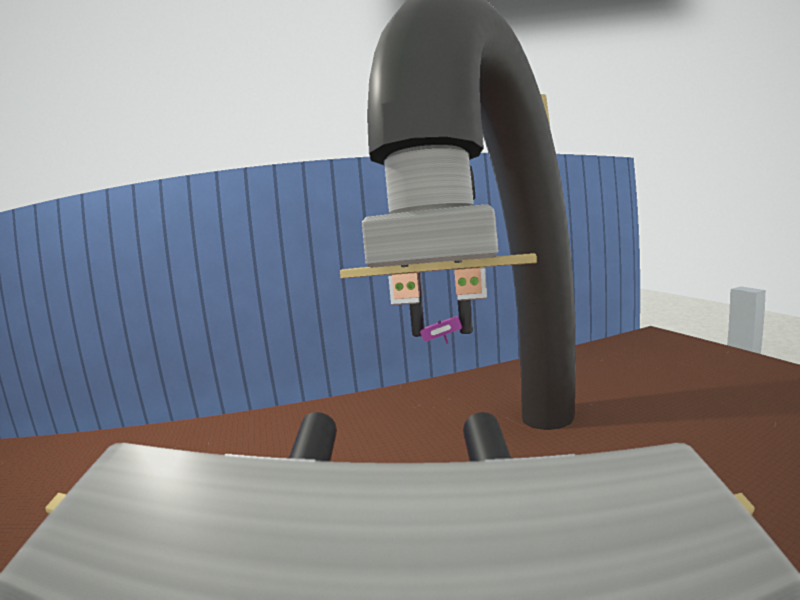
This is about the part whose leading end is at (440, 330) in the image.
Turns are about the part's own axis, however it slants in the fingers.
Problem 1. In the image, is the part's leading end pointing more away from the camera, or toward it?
Toward
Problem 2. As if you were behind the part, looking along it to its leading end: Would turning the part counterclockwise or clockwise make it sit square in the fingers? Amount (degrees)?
Counterclockwise, 16°
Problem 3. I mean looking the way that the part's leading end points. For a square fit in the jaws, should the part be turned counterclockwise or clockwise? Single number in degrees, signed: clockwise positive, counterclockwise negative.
-16
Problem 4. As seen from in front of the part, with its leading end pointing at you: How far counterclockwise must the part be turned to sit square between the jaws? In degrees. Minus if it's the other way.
-16
